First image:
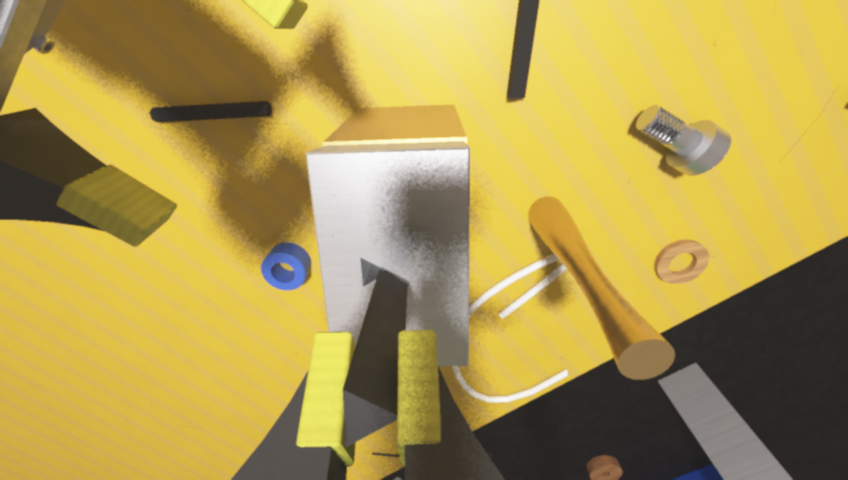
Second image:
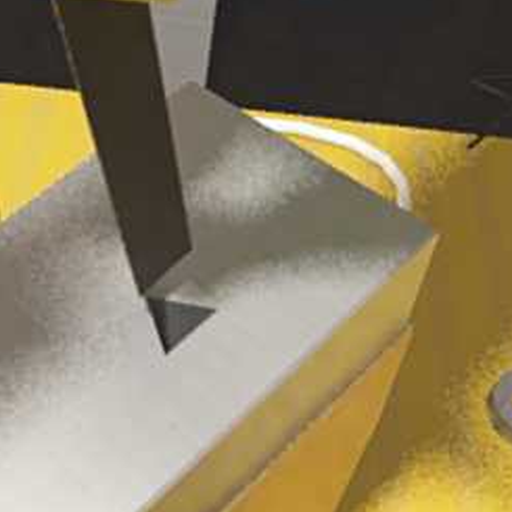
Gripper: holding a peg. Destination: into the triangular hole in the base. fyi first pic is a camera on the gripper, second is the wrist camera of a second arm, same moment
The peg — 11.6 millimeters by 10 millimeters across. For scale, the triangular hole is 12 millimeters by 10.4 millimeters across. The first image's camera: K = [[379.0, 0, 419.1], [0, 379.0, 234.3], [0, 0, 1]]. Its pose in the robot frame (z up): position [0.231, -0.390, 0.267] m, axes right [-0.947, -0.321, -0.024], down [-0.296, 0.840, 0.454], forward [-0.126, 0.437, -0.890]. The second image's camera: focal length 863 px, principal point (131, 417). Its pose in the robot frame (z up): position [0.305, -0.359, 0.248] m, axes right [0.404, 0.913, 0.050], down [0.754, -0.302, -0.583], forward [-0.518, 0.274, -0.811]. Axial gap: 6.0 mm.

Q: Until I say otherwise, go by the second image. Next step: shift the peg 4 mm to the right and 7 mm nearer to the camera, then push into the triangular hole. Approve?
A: No. Swing the peg's tail end 6.6° to the right and 2.6° further from the camera, pivoting on its tip. Then make that move, and push it straight in.
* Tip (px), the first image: (389, 284)
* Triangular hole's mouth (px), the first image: (370, 272)
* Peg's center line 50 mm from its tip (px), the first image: (375, 356)
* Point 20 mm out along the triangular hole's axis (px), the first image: (361, 297)
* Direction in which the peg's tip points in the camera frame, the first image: [-0.01, -0.20, 0.98]
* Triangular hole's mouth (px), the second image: (175, 320)
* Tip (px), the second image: (150, 261)
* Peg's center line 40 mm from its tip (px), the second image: (97, 47)
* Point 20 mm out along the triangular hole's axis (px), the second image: (174, 232)
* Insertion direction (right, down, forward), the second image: [0.06, 0.49, 0.87]
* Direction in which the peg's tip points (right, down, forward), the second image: [0.17, 0.45, 0.88]
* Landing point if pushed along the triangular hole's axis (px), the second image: (152, 286)
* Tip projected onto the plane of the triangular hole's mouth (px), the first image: (390, 277)
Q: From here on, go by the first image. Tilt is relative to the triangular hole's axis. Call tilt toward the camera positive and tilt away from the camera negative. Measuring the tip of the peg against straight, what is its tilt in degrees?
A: -7.1°
